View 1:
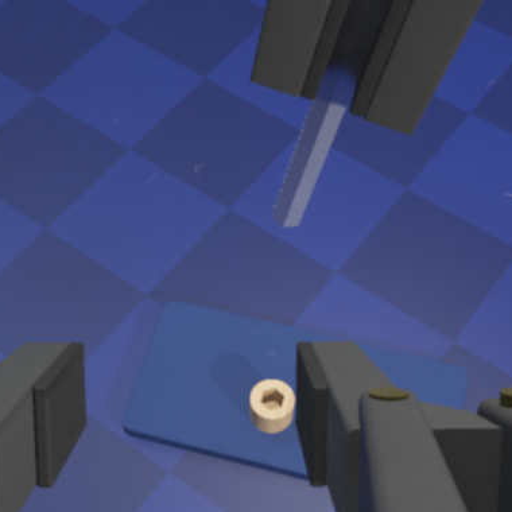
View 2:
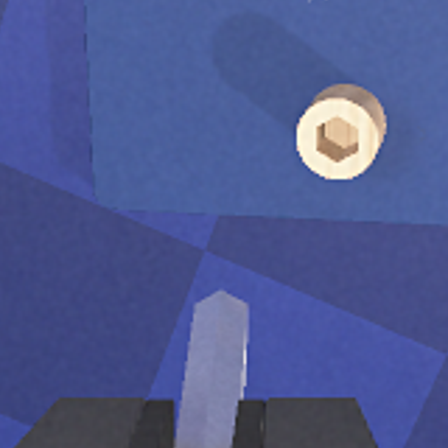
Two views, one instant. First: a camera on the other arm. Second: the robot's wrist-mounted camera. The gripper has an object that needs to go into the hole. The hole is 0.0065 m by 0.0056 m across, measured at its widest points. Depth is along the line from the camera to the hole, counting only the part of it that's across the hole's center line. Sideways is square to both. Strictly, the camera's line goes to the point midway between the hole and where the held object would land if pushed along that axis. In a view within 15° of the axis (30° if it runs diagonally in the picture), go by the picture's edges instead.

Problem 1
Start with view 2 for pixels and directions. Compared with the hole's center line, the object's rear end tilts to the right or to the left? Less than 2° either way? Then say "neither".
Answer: right

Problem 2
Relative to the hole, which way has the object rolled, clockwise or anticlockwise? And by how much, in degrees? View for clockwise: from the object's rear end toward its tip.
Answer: 0°

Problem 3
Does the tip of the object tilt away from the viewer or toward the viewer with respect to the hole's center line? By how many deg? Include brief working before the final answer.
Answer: Tip at (221, 317)
30 mm back along its center line: (209, 431)
If it were straight, that would be at (150, 439)
The difference has a component of 33.6 px toward the viewer
At about 10.34 px/mm, that's 33.6 / 10.34 = 3.2 mm
Its rear end leans asin(3.2 / 30) = 6° that way, so its tip points away from the viewer
So: away, 6°
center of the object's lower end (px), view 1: (286, 216)
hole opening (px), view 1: (272, 399)
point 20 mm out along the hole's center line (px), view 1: (276, 359)
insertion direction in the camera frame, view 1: [0.00, 0.49, 0.87]
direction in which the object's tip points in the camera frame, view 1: [-0.18, 0.47, 0.87]
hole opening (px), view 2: (337, 139)
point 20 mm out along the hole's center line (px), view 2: (313, 182)
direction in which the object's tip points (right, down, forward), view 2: [0.00, -0.39, 0.92]
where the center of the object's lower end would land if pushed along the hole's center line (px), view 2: (330, 130)
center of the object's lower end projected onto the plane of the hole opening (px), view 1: (269, 393)

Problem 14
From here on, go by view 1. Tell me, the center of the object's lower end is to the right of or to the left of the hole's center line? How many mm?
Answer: left, 0.7 mm

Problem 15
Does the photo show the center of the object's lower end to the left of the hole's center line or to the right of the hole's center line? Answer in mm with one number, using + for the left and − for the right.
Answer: +0.7
